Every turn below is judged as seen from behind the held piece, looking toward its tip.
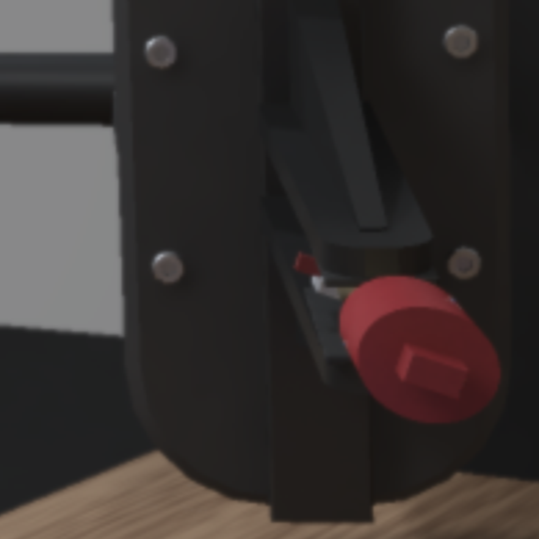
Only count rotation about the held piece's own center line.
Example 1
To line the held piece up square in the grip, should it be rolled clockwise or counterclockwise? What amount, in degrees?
20 degrees clockwise

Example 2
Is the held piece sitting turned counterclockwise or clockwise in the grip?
Counterclockwise
